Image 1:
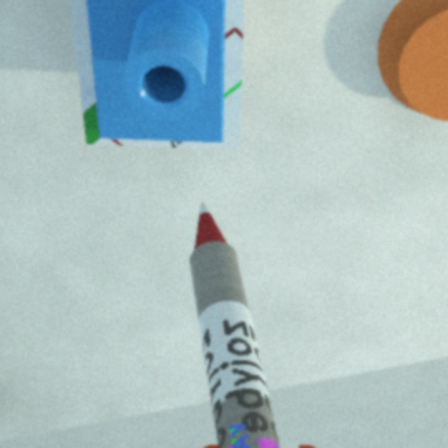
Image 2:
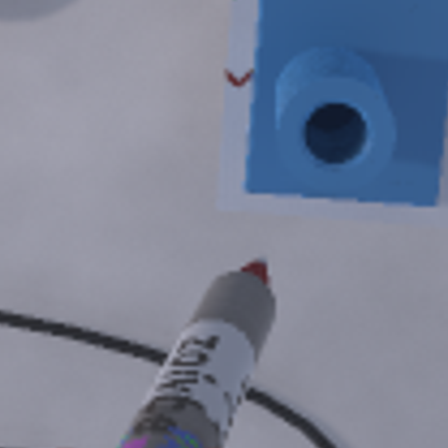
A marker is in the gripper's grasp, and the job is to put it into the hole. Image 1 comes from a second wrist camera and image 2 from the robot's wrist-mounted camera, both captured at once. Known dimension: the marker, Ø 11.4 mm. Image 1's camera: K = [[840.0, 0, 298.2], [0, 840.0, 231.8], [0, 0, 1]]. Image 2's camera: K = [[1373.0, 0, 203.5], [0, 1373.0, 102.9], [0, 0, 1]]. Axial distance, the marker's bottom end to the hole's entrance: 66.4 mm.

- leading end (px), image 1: (202, 204)
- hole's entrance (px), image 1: (163, 86)
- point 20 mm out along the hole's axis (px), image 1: (158, 121)
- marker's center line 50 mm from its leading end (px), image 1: (230, 349)
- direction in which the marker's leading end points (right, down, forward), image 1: [-0.20, -0.63, 0.75]
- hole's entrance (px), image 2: (336, 135)
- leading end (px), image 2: (262, 259)
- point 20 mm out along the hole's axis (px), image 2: (341, 159)
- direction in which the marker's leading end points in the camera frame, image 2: [0.20, -0.22, 0.95]
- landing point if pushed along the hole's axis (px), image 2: (261, 156)
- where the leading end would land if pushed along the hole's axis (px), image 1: (212, 72)
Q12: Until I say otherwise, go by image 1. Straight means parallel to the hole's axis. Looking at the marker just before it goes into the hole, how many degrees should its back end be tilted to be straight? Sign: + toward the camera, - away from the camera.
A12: -2°
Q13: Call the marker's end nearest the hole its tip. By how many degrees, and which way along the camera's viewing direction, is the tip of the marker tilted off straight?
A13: 2° away from the camera
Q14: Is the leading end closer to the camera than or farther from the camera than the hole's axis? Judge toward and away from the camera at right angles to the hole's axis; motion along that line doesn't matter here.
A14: closer
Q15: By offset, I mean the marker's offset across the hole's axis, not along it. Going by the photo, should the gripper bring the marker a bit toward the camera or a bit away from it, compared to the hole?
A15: A bit away from the camera, 7.8 mm.
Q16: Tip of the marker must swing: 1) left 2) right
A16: 2
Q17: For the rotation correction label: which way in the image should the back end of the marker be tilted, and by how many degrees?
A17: Left, 9°
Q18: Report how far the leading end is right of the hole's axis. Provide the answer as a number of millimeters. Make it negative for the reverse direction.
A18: +14.7
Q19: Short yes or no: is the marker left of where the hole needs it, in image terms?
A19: No
